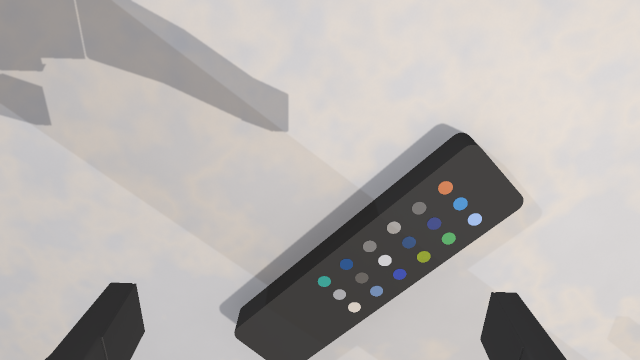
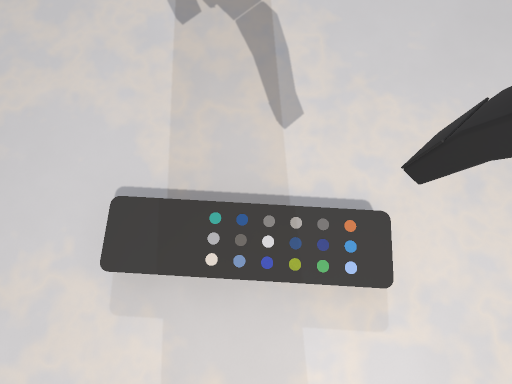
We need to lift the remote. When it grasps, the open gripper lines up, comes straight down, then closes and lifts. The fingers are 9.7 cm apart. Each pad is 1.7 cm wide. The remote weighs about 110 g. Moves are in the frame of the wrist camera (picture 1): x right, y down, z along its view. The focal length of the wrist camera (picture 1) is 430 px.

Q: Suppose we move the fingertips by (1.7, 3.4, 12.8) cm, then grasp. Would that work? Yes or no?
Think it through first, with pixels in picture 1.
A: Open fingertips: (261, 301) and (429, 305)
Their height above the table: 0.7 cm
Way in: a finger hits the remote at (258, 311).
Answer: No

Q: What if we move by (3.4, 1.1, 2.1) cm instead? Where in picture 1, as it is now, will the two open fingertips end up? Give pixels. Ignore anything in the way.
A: (269, 322) and (561, 329)

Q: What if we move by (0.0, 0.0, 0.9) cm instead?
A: (153, 298) and (473, 306)

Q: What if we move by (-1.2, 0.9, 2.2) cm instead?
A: (131, 315) and (422, 322)
